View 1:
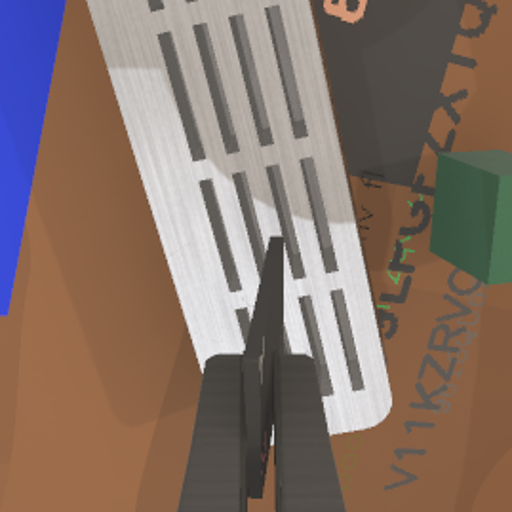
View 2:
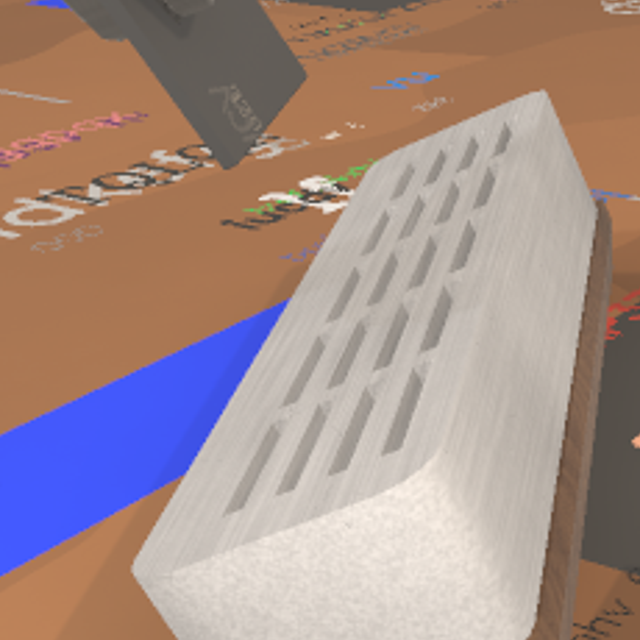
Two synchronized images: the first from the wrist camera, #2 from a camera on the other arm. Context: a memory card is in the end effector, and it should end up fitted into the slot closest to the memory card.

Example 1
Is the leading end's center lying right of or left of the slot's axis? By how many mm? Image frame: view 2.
left, 1.8 mm

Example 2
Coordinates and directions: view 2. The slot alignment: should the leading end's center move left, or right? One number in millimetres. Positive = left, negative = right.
-1.8

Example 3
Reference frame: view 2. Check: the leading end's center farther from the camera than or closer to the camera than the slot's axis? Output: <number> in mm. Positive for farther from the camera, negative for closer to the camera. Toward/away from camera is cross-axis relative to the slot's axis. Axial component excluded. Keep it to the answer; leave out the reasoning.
-0.5

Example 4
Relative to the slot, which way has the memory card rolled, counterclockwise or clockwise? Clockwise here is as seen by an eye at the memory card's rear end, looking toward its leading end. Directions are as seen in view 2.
clockwise

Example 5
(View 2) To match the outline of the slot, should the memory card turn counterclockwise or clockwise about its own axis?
counterclockwise

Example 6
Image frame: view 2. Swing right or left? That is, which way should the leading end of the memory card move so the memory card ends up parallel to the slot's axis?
left

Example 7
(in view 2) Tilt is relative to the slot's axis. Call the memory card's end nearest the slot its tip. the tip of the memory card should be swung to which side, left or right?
left

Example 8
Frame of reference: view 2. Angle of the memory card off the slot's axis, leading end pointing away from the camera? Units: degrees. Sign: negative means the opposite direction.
+2.8

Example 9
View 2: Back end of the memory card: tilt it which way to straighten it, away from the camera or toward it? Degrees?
Away from the camera, 2.8°
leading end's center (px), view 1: [277, 299]
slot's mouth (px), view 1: [286, 223]
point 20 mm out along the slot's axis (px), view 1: [285, 266]
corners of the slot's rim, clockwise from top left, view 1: [265, 166], [278, 163], [306, 277], [293, 280]
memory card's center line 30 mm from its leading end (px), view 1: [254, 423]
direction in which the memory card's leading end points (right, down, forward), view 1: [0.12, -0.50, 0.86]
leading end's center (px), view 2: [268, 122]
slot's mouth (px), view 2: [395, 331]
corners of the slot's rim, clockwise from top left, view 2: [401, 301], [418, 294], [389, 365], [371, 372]
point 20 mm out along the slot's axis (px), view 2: [321, 190]
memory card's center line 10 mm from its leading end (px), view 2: [216, 47]
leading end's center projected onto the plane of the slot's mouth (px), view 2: [384, 339]
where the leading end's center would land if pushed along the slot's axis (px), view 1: [279, 230]
